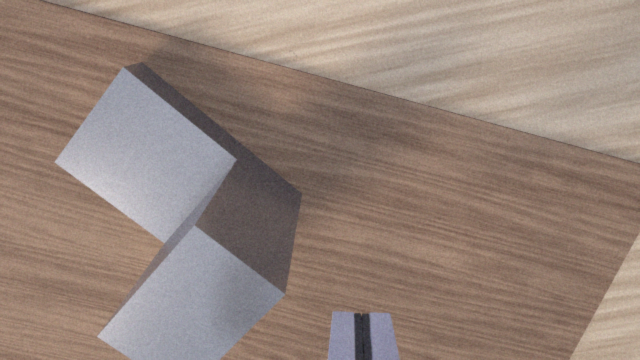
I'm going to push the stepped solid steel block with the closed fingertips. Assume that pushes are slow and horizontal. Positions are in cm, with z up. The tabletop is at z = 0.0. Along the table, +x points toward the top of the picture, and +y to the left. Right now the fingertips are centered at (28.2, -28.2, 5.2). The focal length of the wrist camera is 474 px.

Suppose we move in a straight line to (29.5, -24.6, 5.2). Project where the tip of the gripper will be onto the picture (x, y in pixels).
(227, 280)

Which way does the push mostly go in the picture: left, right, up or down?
left

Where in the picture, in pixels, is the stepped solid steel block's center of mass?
(199, 222)

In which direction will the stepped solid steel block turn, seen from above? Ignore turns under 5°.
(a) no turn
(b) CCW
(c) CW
a

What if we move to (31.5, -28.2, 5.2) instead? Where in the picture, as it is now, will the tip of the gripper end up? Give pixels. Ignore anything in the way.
(364, 215)

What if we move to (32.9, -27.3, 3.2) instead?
(329, 140)

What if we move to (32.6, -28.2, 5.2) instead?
(365, 173)

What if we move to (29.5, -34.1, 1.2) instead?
(526, 223)

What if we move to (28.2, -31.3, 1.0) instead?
(440, 254)

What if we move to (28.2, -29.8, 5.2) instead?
(418, 325)
